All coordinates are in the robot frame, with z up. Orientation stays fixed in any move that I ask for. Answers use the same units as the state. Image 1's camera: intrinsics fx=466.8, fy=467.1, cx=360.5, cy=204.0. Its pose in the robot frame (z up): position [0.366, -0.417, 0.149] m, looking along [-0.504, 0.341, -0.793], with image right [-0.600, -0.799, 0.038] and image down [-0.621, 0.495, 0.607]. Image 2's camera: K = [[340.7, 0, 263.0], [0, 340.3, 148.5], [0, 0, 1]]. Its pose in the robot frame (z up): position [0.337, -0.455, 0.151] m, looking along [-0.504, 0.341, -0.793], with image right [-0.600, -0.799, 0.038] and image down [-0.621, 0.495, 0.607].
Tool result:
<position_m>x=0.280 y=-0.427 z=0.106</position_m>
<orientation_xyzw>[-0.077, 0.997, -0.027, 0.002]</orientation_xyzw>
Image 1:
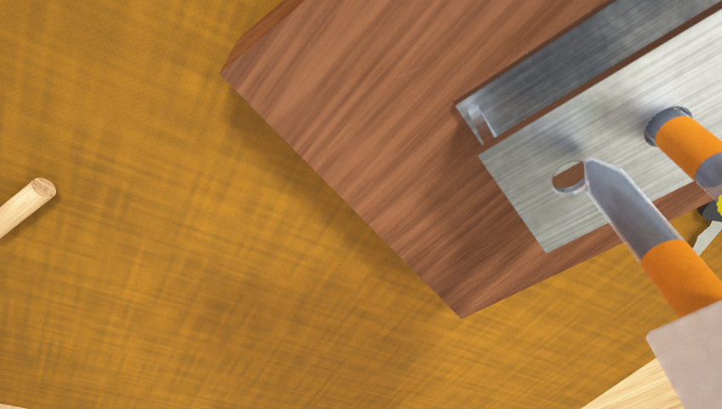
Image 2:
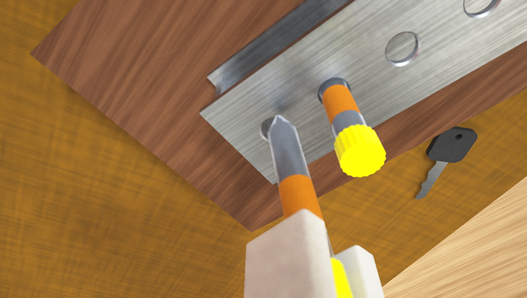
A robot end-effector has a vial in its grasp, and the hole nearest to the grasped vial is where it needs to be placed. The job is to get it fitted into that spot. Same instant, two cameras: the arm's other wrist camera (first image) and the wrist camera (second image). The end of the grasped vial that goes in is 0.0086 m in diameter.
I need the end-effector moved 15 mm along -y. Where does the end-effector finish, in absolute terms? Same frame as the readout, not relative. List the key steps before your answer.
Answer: Now at x=0.280 y=-0.427 z=0.106
Move by x=0.000 y=-0.015 z=0.000
x: 0.280 + 0.000 = 0.280
y: -0.427 - 0.015 = -0.442
z: 0.106 + 0.000 = 0.106
Answer: x=0.280 y=-0.442 z=0.106
